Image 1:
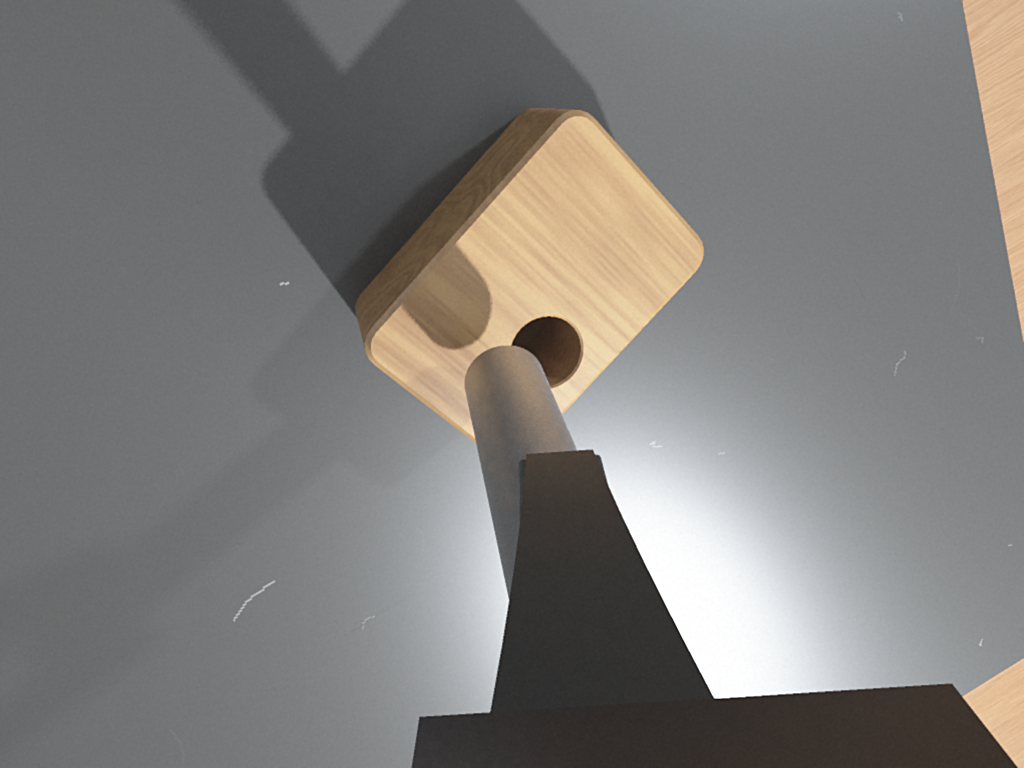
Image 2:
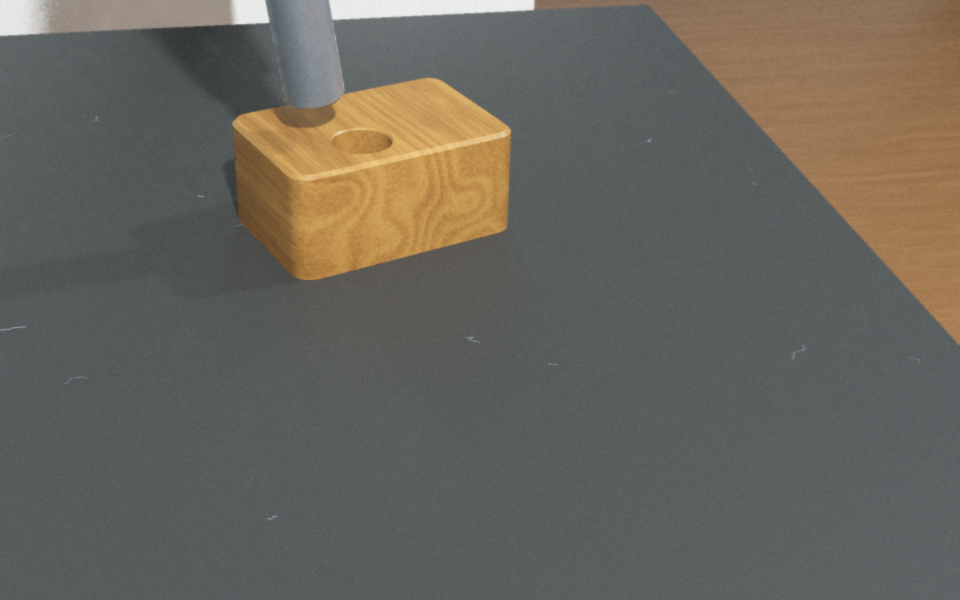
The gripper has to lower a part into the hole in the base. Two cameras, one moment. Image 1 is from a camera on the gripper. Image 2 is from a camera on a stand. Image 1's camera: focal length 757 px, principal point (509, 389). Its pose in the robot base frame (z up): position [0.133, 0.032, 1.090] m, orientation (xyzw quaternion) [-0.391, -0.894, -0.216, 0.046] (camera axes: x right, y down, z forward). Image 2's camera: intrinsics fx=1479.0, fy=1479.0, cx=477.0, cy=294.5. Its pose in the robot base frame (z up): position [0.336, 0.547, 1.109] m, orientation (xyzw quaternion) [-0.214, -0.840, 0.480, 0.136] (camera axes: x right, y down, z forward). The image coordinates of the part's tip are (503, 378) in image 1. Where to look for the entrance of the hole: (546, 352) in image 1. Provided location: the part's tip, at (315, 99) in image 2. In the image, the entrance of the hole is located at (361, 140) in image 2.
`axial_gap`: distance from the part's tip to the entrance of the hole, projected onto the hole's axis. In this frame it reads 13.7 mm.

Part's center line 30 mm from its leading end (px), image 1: (521, 437)
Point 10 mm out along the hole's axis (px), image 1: (557, 364)
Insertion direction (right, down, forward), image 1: [-0.25, -0.35, 0.90]
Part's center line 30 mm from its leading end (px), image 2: (300, 18)
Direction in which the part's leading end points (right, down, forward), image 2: [0.10, 0.82, 0.56]
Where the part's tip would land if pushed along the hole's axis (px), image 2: (316, 136)
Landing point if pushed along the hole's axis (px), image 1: (491, 362)

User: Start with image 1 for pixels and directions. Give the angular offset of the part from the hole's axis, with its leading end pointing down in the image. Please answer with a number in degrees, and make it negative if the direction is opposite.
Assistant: -6

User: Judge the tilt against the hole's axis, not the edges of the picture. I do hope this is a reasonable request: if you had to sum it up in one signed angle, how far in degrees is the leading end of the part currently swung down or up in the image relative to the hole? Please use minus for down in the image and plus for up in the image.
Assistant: +6°

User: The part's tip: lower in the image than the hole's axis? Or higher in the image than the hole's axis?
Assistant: Lower

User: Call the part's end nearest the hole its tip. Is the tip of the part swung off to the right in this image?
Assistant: Yes.

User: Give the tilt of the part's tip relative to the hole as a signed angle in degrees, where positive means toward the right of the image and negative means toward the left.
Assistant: +6°

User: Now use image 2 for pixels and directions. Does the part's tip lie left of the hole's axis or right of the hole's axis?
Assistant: Left

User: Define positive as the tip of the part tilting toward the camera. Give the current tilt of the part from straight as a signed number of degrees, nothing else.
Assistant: -3

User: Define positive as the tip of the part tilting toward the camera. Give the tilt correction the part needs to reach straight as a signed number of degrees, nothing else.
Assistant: 3

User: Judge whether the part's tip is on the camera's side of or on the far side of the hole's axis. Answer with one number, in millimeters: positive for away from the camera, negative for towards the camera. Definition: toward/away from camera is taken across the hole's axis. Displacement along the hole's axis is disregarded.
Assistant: 4.3

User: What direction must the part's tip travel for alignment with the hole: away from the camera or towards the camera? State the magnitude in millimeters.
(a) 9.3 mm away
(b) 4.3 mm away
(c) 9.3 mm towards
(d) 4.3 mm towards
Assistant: d
